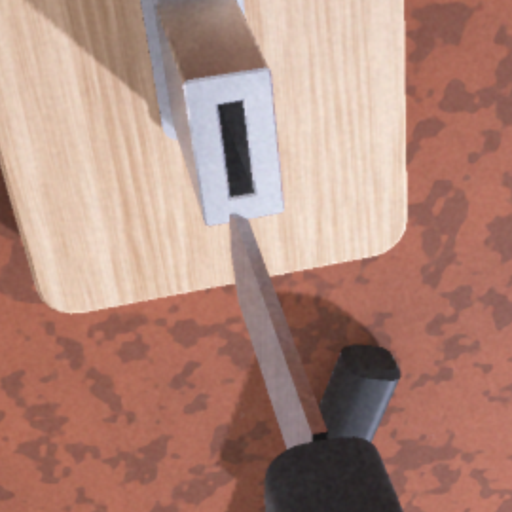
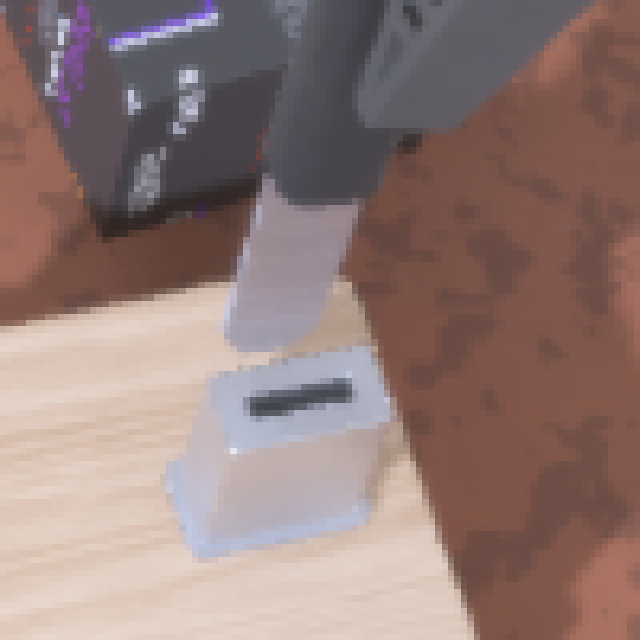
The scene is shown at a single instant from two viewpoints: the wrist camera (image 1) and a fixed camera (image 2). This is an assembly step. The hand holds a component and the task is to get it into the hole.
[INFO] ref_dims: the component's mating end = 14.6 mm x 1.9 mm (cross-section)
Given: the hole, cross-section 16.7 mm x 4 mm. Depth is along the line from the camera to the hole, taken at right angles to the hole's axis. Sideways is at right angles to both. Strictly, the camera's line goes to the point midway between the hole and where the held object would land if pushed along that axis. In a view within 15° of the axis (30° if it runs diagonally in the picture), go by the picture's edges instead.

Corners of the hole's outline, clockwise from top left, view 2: (244, 395), (349, 374), (357, 397), (252, 418)
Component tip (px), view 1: (233, 232)
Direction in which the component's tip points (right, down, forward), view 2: [-0.01, 0.44, 0.90]
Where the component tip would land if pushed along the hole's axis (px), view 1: (219, 193)
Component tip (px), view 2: (261, 349)
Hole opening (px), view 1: (237, 151)
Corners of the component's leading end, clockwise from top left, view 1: (229, 213), (235, 213), (236, 251), (230, 251)
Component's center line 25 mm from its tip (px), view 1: (266, 329)
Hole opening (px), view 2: (301, 396)
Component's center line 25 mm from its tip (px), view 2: (287, 270)
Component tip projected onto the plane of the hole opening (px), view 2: (250, 384)
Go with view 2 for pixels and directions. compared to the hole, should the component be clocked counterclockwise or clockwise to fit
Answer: counterclockwise
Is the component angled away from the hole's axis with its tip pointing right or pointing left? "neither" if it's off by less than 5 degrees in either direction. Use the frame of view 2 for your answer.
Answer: neither
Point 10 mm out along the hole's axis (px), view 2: (311, 367)
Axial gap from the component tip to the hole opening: 11.9 mm
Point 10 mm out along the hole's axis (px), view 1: (249, 183)
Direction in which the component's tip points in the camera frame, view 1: [-0.27, -0.64, 0.71]
